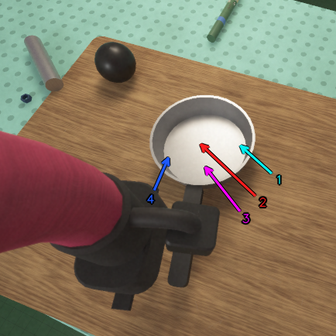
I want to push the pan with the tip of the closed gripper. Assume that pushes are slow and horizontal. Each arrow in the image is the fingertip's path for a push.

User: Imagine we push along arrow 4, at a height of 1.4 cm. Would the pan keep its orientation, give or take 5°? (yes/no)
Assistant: no

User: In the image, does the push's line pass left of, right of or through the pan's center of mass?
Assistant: Left of it

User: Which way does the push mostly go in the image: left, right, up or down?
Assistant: up
